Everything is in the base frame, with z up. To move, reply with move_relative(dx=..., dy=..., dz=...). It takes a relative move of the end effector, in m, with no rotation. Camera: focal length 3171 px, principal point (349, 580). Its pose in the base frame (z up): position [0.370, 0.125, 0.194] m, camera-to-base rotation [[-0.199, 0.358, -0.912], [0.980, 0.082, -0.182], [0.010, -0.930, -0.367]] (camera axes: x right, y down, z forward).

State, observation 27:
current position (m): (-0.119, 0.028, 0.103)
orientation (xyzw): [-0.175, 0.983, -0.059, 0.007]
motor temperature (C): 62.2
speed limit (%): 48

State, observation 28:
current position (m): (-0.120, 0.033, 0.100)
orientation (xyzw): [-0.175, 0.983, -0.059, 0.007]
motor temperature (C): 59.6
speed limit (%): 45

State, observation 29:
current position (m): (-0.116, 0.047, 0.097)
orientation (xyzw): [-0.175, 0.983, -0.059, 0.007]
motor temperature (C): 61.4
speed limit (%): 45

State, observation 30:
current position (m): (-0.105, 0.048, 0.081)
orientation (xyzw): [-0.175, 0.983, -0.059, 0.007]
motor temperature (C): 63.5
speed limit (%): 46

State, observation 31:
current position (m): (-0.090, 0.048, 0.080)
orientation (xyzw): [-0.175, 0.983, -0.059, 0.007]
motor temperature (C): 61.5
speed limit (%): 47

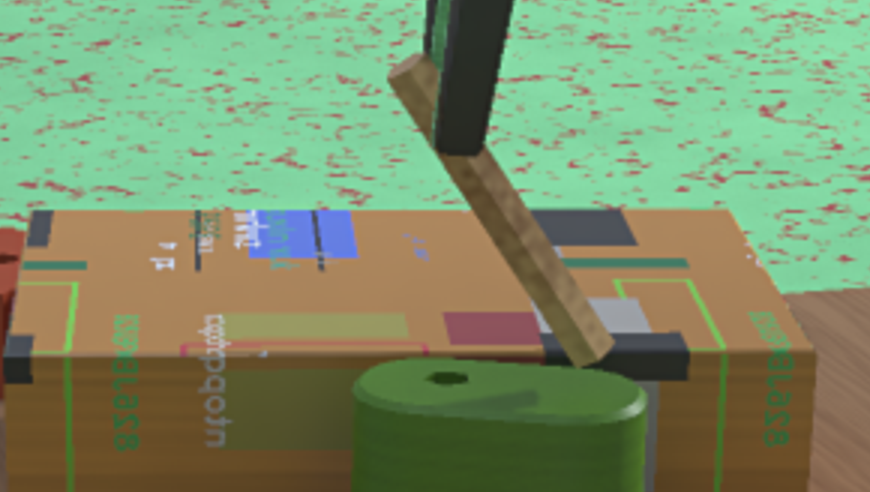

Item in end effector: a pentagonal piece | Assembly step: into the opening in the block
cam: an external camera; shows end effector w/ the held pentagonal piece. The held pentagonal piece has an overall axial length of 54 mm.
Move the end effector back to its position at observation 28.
move_relative(dx=-0.030, dy=-0.015, dz=0.020)
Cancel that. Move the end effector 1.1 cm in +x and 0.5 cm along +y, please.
move_relative(dx=0.011, dy=0.005, dz=0.000)
